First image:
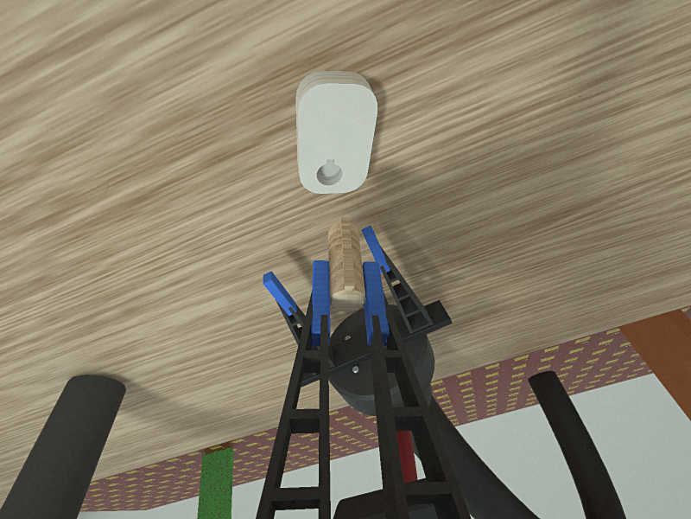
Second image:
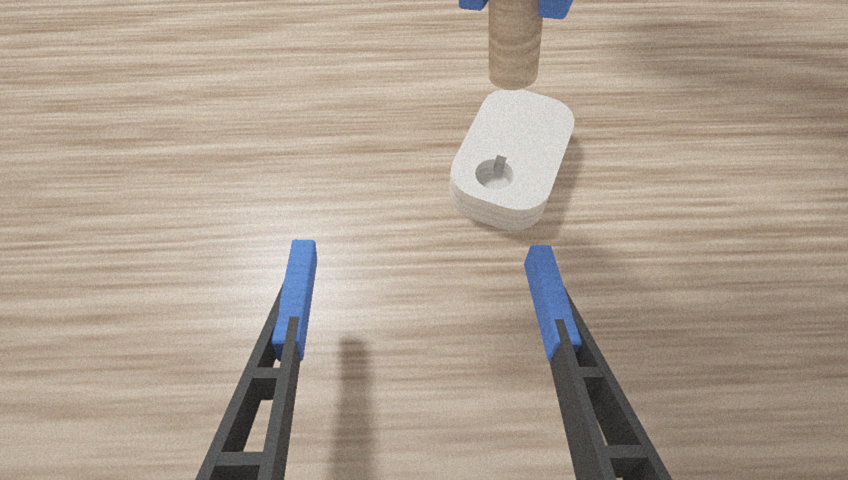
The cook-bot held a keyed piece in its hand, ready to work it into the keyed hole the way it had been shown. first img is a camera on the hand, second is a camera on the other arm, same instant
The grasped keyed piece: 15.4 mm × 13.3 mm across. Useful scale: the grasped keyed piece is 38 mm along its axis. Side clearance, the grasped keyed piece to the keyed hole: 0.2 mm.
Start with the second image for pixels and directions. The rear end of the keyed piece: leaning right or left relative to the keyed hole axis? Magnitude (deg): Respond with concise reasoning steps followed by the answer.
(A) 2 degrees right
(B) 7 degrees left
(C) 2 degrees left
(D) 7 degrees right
Tip at [512, 77]
20 mm back along its center line: [516, 5]
If it were straight, that would be at [525, 9]
The difference has a component of 10.3 px left
At about 4.19 px/mm, that's 10.3 / 4.19 = 2.5 mm
Its rear end leans asin(2.5 / 20) = 7° that way, so its tip points right
=> B
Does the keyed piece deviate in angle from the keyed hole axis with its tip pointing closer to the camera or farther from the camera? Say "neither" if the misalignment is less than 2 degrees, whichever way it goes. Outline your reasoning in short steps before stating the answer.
Tip at [512, 77]
20 mm back along its center line: [516, 5]
If it were straight, that would be at [525, 9]
The difference has a component of 3.6 px farther from the camera
At about 2.49 px/mm, that's 3.6 / 2.49 = 1.4 mm
Its rear end leans asin(1.4 / 20) = 4° that way, so its tip points closer to the camera
=> Closer
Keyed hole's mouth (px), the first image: [329, 174]
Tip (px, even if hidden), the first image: [343, 231]
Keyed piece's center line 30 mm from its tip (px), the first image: [346, 285]
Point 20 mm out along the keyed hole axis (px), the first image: [335, 199]
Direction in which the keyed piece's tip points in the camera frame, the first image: [-0.05, -0.73, 0.68]
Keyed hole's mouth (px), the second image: [494, 174]
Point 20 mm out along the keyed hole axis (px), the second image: [502, 133]
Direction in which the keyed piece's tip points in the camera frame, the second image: [0.11, 0.59, 0.80]
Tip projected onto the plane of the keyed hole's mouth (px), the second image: [494, 173]
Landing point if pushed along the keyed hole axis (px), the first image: [329, 174]
